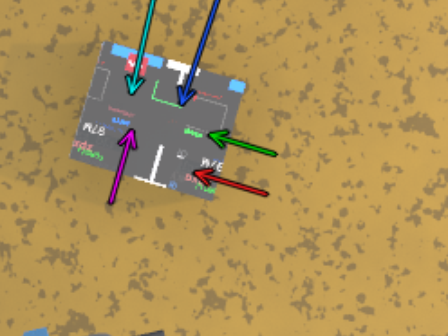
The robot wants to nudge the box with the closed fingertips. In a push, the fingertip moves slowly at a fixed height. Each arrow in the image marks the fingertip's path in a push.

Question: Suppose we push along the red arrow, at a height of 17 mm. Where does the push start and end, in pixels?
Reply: From (266, 194) to (196, 173)

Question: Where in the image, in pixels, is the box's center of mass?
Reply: (155, 119)

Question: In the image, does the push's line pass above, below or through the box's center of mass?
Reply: Below it

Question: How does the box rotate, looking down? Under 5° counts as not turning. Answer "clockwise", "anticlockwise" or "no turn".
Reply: clockwise
